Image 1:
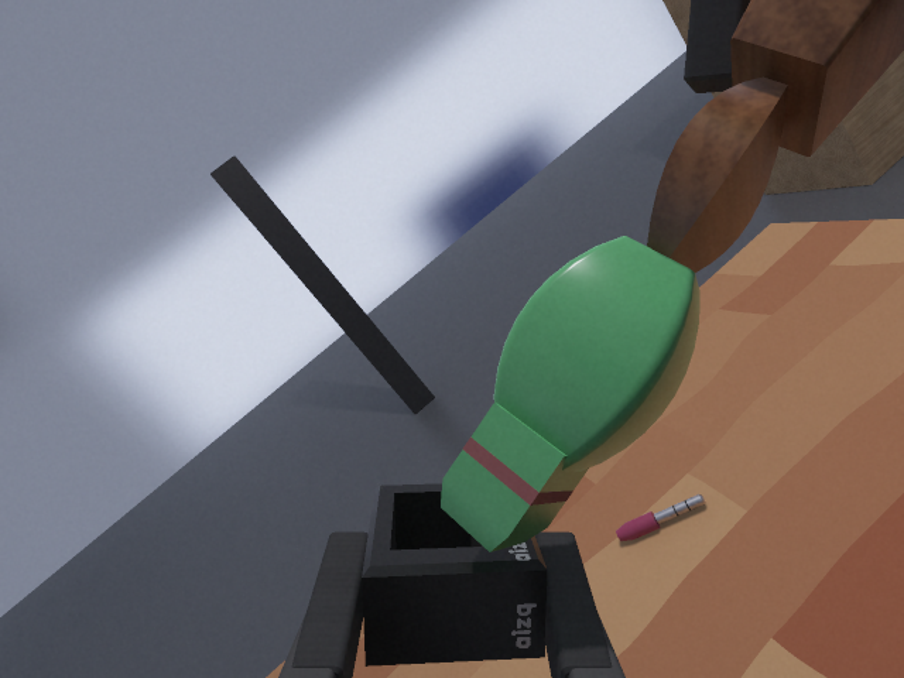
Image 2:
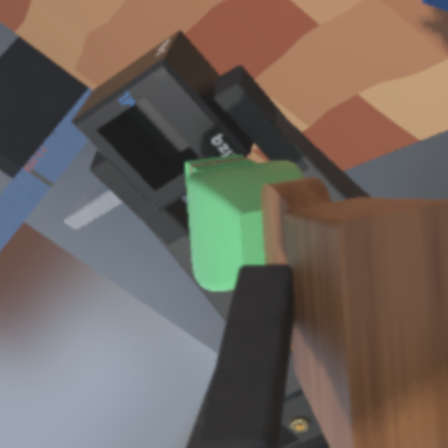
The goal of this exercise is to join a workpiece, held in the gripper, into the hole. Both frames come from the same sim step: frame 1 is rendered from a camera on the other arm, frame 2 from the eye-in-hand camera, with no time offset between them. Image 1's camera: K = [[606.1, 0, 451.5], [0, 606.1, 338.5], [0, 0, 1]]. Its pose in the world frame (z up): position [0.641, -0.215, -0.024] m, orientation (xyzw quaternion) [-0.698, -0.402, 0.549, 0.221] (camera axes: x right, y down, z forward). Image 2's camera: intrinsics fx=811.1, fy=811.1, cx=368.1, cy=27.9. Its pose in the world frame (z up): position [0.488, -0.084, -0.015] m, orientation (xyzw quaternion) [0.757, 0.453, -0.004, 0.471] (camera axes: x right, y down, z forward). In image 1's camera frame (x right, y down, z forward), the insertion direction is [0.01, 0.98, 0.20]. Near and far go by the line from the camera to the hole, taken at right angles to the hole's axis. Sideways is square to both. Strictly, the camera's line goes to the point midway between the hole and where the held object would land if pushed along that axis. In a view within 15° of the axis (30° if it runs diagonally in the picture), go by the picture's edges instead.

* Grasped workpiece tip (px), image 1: (483, 525)
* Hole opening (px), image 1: (434, 517)
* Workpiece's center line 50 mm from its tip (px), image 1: (683, 234)
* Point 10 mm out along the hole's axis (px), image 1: (433, 462)
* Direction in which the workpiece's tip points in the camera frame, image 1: [-0.55, 0.83, 0.08]
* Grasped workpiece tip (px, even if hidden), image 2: (211, 194)
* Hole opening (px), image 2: (149, 145)
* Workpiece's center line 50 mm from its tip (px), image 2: (282, 248)
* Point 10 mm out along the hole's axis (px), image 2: (137, 170)
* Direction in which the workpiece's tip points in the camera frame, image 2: [-0.41, 0.01, 0.91]
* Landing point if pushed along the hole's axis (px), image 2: (216, 178)
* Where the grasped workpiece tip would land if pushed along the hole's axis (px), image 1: (483, 566)
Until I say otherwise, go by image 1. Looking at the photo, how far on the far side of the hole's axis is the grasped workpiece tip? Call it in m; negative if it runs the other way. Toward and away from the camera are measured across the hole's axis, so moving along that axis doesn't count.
-0.0146
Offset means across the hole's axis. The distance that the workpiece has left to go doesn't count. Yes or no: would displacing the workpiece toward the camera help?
No
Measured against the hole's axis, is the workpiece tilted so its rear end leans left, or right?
Right
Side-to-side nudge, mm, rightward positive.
-7.7 mm
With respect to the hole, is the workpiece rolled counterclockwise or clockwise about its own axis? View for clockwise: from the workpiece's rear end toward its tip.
Clockwise
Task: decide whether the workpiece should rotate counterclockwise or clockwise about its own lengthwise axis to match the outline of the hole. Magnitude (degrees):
Counterclockwise, 36°
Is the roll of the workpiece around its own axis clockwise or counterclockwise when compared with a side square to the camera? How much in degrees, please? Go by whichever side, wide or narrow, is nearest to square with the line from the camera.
Clockwise, 16°
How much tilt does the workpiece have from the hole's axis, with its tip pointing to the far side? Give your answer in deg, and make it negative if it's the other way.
-7
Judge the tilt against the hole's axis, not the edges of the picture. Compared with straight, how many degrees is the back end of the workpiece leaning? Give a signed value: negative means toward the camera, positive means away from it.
+7°
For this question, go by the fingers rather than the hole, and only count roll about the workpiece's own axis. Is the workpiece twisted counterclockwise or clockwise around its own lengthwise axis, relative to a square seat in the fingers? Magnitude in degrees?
Counterclockwise, 3°
